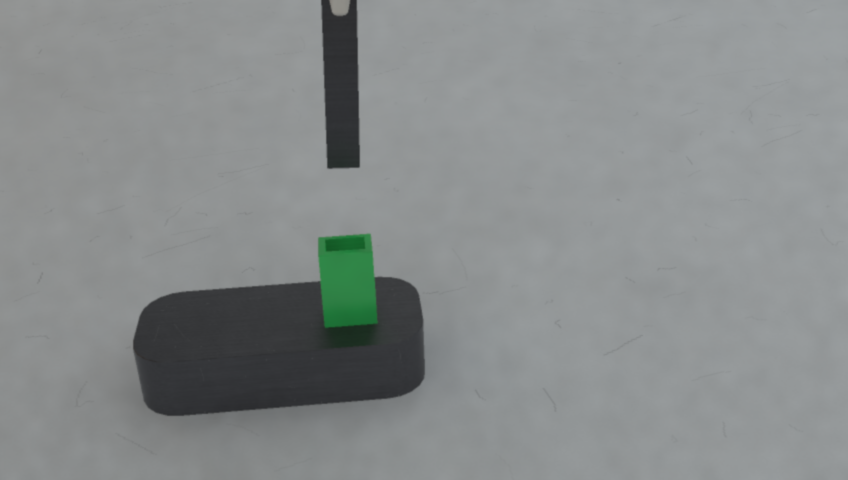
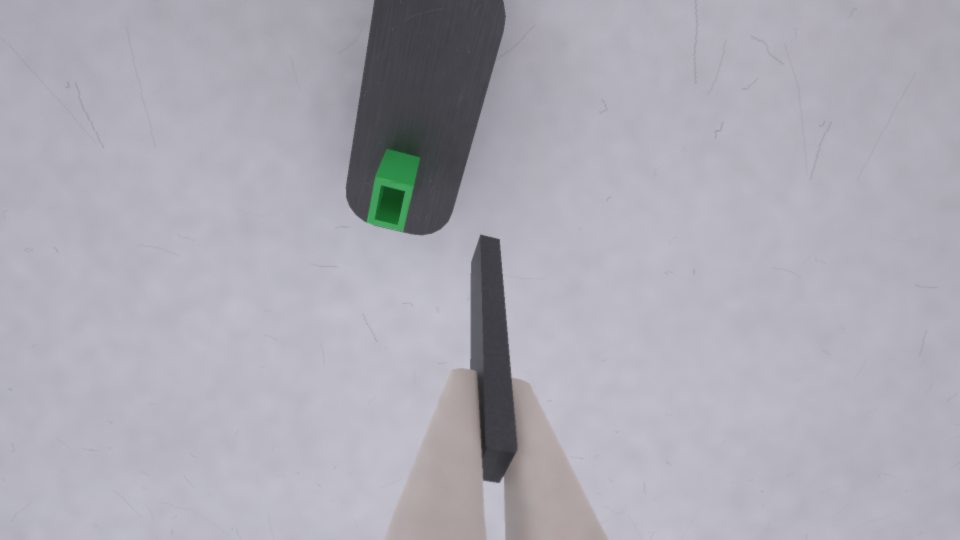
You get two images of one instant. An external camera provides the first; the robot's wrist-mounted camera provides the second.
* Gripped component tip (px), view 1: (343, 165)
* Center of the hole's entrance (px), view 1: (344, 244)
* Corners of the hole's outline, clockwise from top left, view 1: (324, 239), (364, 236), (365, 248), (325, 251)
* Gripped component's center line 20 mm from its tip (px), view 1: (341, 106)
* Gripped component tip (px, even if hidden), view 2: (485, 250)
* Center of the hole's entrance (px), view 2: (389, 205)
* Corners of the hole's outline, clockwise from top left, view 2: (380, 185), (405, 191), (397, 225), (374, 219)
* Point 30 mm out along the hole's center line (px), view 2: (374, 255)
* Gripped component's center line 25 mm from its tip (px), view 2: (487, 303)
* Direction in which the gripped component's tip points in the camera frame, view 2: [-0.01, -0.57, 0.82]
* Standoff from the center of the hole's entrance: 11.6 mm
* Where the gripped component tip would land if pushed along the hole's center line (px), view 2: (483, 231)
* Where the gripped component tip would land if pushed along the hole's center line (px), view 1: (345, 197)
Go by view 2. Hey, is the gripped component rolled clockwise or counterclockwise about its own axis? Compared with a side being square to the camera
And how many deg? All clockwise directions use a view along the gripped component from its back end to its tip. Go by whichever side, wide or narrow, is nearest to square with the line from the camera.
18° clockwise
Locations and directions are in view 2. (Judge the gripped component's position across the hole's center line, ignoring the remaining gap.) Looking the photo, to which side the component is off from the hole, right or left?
Right
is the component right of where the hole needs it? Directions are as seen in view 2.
yes
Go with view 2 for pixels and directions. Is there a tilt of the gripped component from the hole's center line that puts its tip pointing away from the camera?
No
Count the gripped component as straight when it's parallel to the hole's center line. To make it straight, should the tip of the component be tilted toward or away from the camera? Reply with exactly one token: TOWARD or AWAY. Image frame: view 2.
AWAY
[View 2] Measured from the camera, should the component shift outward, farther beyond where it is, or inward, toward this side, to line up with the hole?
Inward
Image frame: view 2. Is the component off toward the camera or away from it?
away
